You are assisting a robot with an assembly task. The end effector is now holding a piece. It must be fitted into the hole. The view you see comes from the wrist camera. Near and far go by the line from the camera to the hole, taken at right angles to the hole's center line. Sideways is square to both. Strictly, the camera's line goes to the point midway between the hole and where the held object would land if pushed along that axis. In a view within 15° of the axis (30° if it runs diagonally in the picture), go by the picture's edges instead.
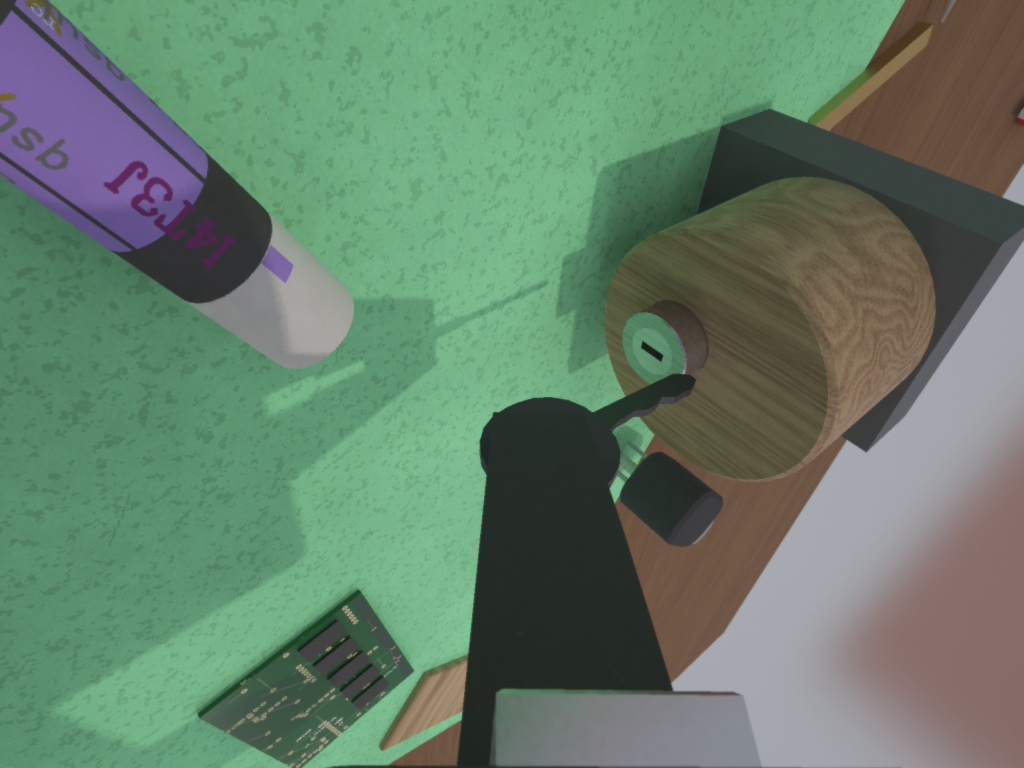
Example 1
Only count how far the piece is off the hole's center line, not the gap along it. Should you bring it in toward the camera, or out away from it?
Out away from it
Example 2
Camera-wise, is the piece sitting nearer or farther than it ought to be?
nearer
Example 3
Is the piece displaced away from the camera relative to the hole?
No
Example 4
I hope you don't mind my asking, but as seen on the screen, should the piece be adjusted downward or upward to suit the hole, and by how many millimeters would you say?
Upward, 11 mm
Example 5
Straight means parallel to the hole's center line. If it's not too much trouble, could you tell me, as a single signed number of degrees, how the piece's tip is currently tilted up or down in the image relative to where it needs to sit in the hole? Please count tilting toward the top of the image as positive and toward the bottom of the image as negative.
-5°
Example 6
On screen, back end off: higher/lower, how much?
Higher, 5°
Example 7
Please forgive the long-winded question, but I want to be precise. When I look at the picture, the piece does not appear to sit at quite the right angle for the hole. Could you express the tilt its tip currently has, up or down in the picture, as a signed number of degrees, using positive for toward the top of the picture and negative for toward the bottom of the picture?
-5°
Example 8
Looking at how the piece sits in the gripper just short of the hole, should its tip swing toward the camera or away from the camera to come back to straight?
Its tip should swing 3° away from the camera.
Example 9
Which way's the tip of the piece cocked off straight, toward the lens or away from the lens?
Toward
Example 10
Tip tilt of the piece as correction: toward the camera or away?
As correction, the tip should be tilted 3° away from the camera.
